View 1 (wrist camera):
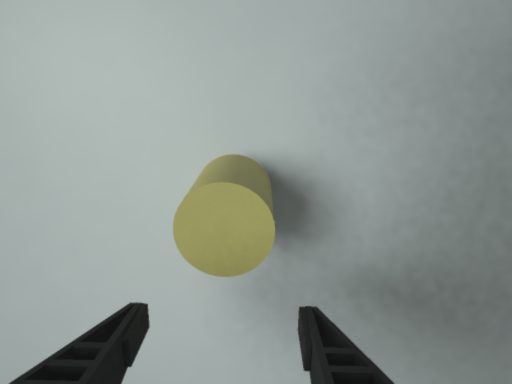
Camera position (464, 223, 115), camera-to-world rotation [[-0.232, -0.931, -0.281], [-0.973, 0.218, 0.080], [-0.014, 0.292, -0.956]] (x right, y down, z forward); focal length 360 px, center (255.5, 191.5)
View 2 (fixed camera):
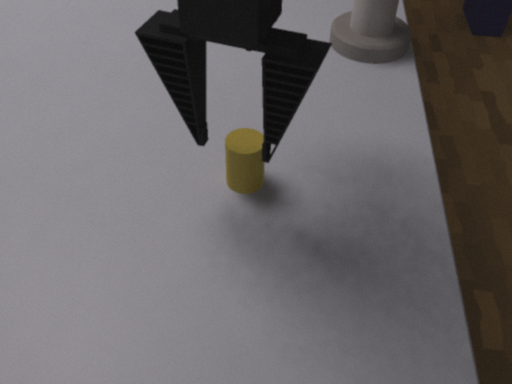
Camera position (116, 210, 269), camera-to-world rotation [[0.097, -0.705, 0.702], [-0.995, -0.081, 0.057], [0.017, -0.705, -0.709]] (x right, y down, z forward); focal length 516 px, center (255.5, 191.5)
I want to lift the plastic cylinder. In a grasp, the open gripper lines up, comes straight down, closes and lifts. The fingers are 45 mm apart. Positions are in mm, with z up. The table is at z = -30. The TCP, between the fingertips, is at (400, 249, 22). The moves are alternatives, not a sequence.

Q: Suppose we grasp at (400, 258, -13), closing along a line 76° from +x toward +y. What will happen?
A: The fingers miss it, and close on air.

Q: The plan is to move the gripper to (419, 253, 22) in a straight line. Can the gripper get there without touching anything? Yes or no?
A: Yes

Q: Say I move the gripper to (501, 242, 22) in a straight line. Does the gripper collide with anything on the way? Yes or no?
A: No
